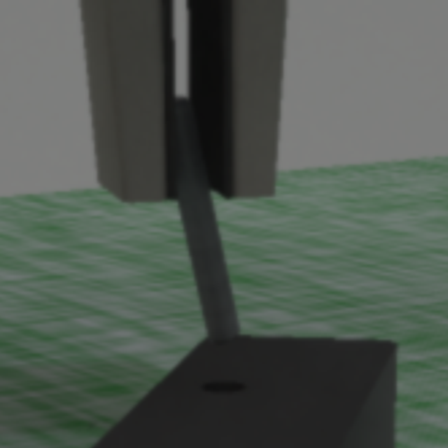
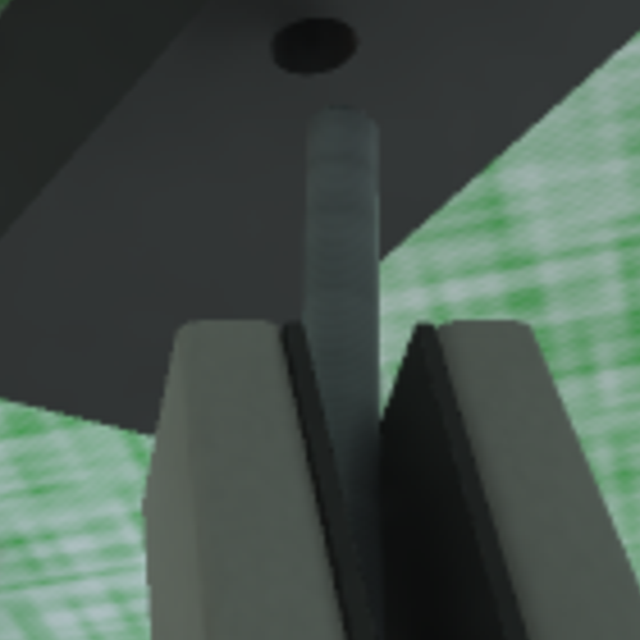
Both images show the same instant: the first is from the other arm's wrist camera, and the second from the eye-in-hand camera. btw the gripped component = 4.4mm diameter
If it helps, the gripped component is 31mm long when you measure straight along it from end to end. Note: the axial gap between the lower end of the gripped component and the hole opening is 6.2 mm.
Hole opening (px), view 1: (223, 387)
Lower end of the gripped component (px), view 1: (225, 339)
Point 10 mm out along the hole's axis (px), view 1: (222, 310)
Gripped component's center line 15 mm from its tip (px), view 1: (200, 227)
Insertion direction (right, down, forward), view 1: [0.01, 0.93, 0.37]
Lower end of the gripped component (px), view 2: (342, 118)
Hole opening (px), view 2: (313, 46)
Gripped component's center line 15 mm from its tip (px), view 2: (340, 343)
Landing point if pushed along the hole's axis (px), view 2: (320, 42)
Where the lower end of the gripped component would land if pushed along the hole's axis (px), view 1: (225, 386)
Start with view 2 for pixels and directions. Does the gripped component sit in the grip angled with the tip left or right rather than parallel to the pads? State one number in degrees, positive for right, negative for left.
+13
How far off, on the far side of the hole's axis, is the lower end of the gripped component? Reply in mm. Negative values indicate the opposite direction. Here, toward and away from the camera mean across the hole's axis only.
-0.3
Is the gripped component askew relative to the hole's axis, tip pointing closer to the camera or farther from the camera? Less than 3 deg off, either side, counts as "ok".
ok
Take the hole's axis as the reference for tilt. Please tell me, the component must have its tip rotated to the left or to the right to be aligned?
To the left.
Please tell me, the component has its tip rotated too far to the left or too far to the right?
Too far to the right.
